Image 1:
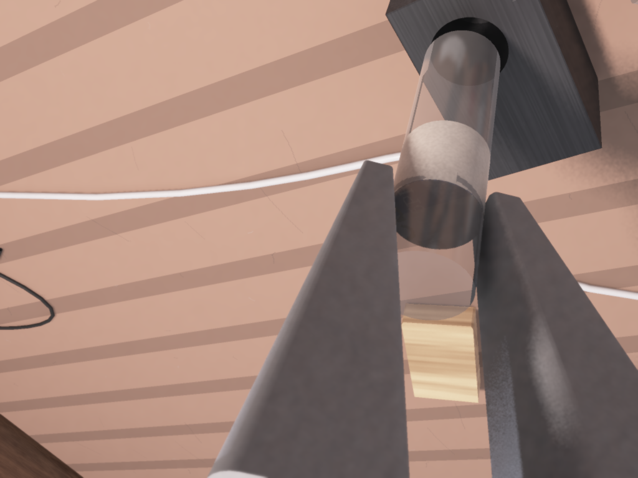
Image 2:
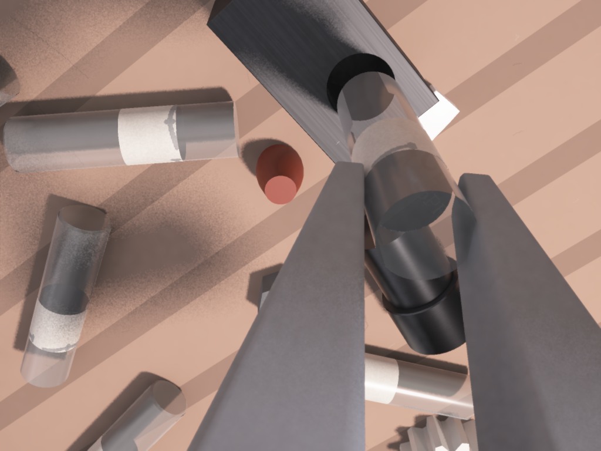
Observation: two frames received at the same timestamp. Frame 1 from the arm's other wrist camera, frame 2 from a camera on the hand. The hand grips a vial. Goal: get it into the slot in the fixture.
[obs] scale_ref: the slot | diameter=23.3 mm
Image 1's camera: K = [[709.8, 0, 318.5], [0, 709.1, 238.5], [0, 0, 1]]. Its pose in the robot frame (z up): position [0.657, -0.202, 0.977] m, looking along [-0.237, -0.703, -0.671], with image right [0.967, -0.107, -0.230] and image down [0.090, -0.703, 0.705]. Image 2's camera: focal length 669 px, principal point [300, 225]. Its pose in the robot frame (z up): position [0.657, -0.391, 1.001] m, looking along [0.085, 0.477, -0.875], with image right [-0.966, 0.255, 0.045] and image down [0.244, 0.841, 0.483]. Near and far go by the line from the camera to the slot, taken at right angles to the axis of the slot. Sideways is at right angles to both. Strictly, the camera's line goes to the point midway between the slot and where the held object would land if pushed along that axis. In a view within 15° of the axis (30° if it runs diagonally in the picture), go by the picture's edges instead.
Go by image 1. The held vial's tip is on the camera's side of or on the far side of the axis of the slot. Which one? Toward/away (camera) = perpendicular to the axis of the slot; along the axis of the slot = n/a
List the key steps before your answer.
Image 1: tip at [461, 62], slot at [468, 52]
Image 2: tip at [370, 103], slot at [361, 87]
Let g be the gap along the axis, d the offset away from image 1's camera, and s the offset to the right in image 1
s ≈ -1.5 mm
In image 1 it looks 2.9 mm out along the axis: 0.52 g + 0.86 d + 0.01 s = 2.9
In image 2 it looks 5.9 mm out along the axis: 0.32 g - 0.91 d - 0.25 s = 5.9
Solving: g = 9.9 mm, d = -2.6 mm
Answer: camera's side
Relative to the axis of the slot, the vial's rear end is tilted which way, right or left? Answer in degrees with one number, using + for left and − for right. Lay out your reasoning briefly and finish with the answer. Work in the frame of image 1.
Tip at [461, 62]
50 mm back along its center line: [442, 173]
If it were straight, that would be at [442, 173]
The difference has a component of 0.0 px left
At about 4.18 px/mm, that's 0.0 / 4.18 = 0.0 mm
Its rear end leans asin(0.0 / 50) = 0° that way
Answer: 0
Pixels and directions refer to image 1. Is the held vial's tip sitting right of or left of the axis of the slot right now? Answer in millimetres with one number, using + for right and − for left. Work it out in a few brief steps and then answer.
Tip at [461, 62], slot at [468, 52]
Gap along the axis ≈ 9.9 mm
Pushed straight in, it lands at [465, 44]
Its miss has a component of 5.0 px left
Scale that way ≈ 3.38 px/mm
Offset = 5.0 / 3.38 = 1.5 mm
Answer: -1.5
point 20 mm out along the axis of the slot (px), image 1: [462, 90]
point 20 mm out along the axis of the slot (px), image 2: [369, 107]
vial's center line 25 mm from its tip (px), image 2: [381, 131]
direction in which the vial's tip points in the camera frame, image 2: [-0.04, -0.48, 0.87]
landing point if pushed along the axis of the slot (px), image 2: [366, 94]
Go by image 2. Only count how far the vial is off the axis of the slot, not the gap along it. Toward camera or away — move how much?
2.8 mm toward the camera.
